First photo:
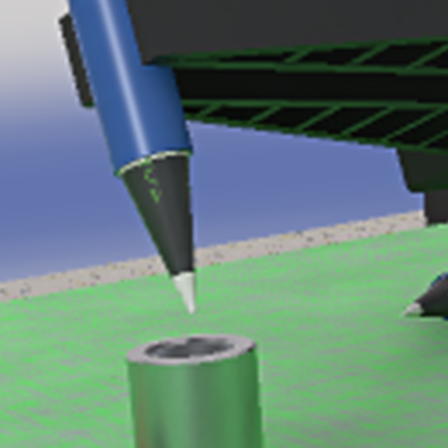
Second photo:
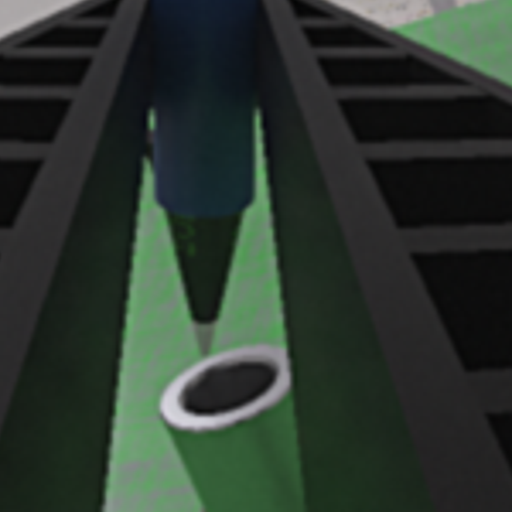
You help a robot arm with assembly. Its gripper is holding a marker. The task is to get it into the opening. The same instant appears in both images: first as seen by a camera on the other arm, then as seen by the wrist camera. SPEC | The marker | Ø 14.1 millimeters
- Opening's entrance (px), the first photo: x=190, y=347
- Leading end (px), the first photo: x=193, y=312
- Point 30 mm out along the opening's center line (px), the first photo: x=176, y=168
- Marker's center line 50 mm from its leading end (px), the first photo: x=116, y=25
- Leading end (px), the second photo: x=204, y=354
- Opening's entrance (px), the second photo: x=228, y=384
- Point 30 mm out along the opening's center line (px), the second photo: x=158, y=212
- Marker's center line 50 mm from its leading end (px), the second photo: x=204, y=30
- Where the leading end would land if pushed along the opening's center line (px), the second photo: x=218, y=387
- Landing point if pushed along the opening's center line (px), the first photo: x=196, y=348

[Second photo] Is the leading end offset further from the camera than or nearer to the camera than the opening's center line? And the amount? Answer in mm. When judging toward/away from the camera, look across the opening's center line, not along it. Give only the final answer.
Further, 0.4 mm

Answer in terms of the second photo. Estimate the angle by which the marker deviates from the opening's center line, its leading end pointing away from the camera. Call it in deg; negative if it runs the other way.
6.9

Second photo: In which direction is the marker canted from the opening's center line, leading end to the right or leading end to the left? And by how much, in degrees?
Left, 18.7°

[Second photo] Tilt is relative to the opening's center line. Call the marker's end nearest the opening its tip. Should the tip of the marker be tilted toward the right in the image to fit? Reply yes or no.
yes

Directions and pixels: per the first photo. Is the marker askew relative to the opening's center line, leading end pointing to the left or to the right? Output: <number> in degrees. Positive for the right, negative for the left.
10.3

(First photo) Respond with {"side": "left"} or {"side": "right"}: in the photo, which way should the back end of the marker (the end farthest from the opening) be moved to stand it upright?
{"side": "right"}
